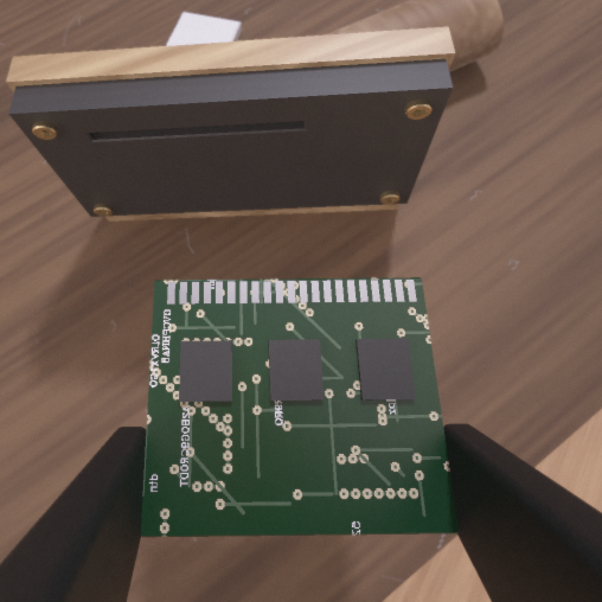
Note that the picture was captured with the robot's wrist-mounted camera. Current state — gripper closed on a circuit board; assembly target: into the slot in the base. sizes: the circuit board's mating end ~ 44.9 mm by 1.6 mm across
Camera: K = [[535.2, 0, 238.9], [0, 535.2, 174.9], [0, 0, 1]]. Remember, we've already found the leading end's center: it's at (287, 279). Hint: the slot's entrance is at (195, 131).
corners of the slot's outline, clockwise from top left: (88, 133), (304, 121), (304, 129), (92, 141)
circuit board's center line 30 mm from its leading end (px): (297, 482)
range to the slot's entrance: 11.5 cm
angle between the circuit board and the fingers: 66°
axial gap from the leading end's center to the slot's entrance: 35.1 mm
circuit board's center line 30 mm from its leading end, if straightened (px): (296, 483)
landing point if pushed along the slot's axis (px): (280, 111)
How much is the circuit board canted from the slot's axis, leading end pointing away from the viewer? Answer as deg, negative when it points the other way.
-6
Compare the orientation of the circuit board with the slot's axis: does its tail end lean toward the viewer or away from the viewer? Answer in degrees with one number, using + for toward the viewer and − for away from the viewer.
-6
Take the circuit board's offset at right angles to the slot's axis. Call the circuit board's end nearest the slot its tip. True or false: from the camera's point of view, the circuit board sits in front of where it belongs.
True
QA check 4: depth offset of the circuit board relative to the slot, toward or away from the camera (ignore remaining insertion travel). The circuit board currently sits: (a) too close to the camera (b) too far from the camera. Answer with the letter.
a
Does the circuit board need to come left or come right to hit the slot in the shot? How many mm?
Left, 17.5 mm
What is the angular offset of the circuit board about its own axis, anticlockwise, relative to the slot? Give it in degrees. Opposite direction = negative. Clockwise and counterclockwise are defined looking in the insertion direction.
-5
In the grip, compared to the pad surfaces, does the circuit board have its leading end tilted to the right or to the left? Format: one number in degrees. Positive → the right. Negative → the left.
0
